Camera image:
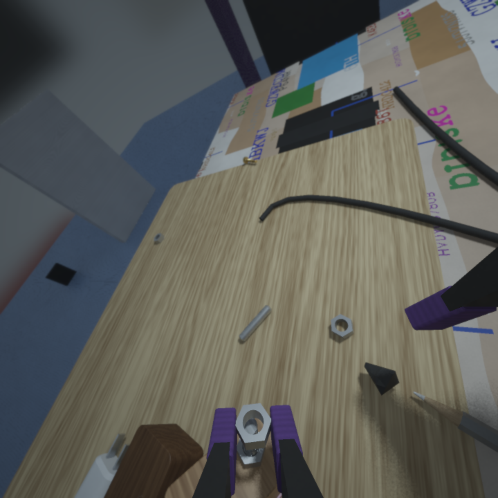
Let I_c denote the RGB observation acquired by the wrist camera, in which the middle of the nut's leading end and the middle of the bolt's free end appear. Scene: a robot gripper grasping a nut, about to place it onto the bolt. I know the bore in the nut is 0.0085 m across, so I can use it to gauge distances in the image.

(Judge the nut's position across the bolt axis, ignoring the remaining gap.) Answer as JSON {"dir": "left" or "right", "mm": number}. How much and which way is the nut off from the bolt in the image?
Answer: {"dir": "right", "mm": 2.2}
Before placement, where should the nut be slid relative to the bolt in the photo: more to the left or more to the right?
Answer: It should be slid more to the left.
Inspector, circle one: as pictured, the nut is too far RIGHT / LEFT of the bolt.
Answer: Right
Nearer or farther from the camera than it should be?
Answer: nearer
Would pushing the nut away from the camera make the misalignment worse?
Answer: No
